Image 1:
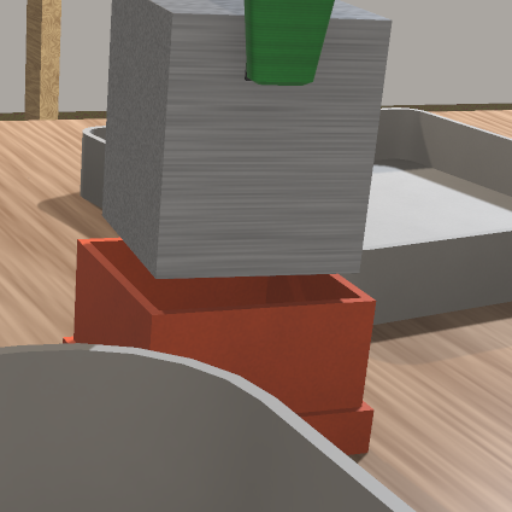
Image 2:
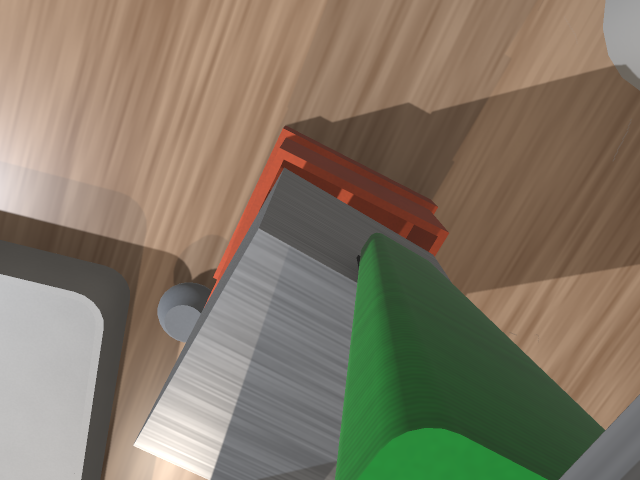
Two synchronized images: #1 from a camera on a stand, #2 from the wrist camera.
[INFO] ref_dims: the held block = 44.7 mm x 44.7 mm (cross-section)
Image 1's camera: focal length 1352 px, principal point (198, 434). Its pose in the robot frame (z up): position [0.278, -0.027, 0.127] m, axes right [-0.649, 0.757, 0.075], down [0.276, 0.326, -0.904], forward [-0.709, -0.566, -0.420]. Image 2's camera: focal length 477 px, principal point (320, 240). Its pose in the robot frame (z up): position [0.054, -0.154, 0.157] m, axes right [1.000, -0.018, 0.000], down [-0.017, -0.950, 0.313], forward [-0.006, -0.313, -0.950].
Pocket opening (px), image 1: (220, 268)
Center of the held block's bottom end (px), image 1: (225, 243)
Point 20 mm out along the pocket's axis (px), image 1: (228, 179)
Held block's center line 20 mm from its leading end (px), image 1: (233, 152)
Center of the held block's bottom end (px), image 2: (316, 282)
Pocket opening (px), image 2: (323, 271)
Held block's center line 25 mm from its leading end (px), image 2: (315, 328)
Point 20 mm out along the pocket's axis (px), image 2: (323, 303)
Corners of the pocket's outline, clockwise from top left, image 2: (283, 159), (437, 236), (357, 368), (214, 305)
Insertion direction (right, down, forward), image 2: [0.00, -0.31, 0.95]
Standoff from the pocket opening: 5.2 mm
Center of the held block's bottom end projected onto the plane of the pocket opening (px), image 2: (316, 274)
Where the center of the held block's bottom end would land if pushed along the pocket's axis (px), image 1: (223, 266)
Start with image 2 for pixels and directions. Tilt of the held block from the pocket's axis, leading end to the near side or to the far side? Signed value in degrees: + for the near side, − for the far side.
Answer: 0
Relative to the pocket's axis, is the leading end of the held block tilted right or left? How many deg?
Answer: 0°
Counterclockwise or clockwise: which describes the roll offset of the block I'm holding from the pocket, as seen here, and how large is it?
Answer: Clockwise, 4°.
